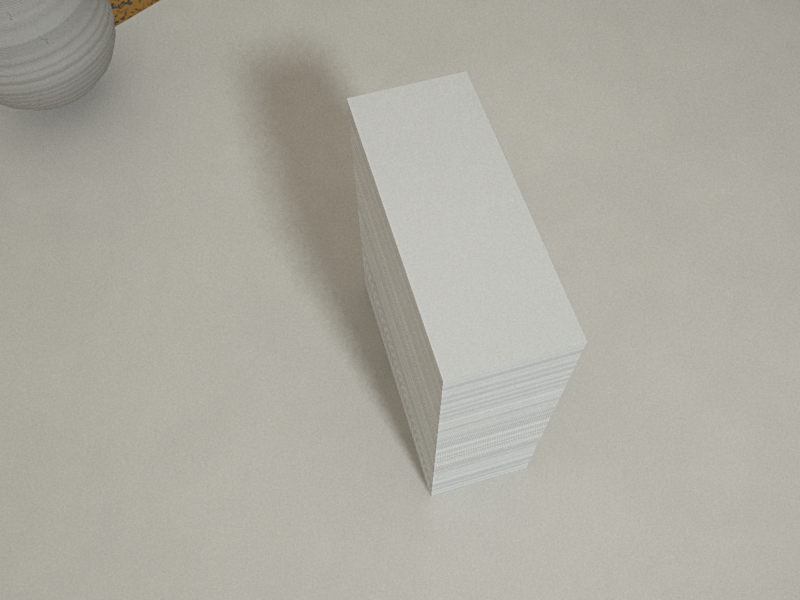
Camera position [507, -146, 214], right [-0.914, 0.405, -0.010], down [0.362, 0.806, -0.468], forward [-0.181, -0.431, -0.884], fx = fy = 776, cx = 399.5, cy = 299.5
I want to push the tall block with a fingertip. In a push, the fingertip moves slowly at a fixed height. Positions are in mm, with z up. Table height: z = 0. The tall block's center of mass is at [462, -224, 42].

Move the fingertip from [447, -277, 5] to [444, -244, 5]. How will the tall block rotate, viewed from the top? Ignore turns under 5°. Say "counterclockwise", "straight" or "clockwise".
clockwise
